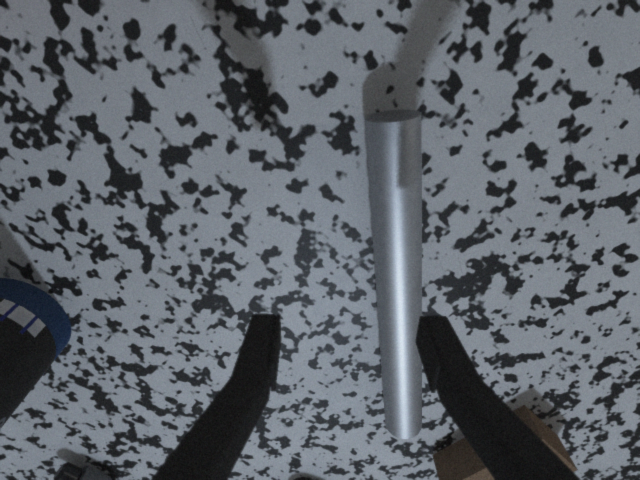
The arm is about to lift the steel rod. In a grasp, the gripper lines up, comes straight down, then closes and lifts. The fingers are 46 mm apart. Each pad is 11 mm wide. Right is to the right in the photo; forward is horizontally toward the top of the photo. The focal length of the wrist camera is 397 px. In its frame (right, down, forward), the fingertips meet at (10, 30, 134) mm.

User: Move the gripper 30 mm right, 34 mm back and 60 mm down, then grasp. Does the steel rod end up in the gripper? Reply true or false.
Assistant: true

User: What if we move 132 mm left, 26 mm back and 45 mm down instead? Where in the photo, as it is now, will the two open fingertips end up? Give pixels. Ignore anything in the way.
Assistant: (8, 306) and (107, 307)

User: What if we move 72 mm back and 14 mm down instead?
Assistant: (290, 430) and (392, 431)

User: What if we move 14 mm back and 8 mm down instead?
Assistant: (284, 341) and (408, 342)

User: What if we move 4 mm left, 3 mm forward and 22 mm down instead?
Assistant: (275, 283) and (395, 284)
